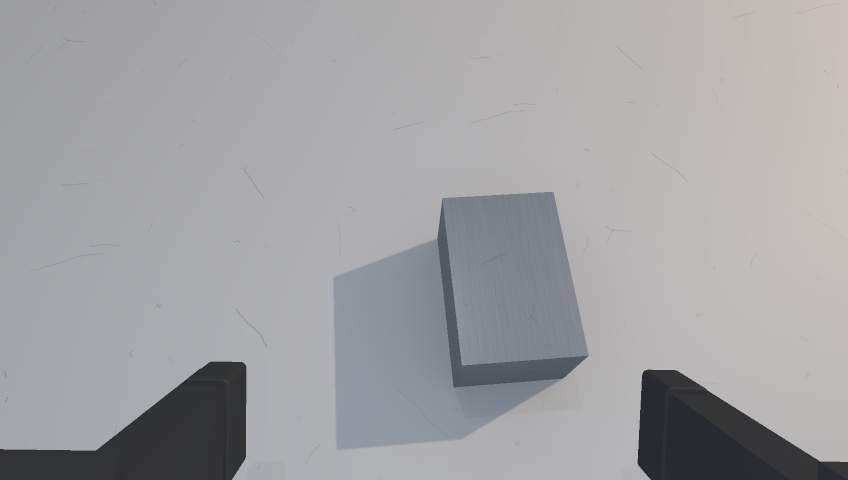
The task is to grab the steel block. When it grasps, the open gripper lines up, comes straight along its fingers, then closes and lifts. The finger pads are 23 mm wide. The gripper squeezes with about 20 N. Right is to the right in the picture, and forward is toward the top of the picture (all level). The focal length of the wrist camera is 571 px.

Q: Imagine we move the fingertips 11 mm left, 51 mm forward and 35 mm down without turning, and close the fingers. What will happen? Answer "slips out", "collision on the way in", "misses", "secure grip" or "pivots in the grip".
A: collision on the way in

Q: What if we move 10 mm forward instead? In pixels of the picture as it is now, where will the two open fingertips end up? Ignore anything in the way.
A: (252, 371) and (632, 378)

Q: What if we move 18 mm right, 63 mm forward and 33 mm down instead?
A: (345, 242) and (624, 248)

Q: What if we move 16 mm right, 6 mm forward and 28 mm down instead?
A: (324, 406) and (652, 411)

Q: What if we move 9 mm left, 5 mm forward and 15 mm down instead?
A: (228, 403) and (583, 409)

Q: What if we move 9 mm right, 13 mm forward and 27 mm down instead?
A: (303, 384) and (628, 390)
